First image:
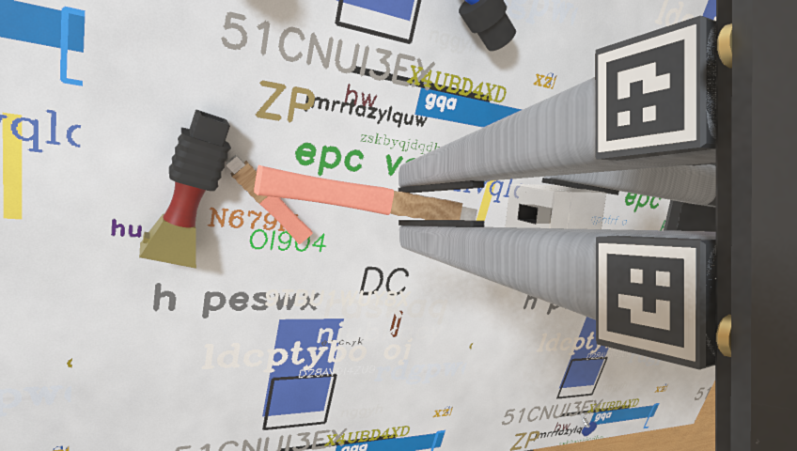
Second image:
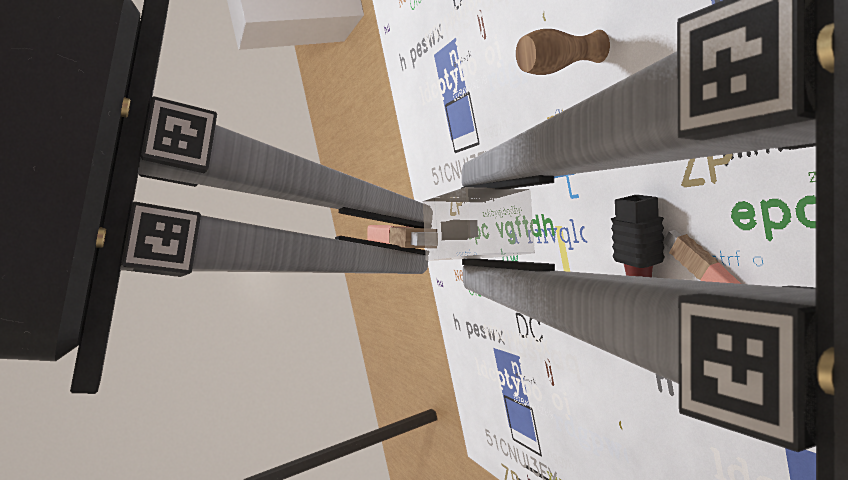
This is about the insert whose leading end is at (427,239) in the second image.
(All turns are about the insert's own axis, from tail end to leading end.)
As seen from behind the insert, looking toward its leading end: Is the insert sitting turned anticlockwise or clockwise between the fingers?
Clockwise
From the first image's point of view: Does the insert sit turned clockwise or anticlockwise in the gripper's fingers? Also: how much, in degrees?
7 degrees clockwise
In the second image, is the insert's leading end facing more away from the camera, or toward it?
Toward
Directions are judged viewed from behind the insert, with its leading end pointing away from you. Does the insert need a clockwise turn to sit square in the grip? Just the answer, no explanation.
No
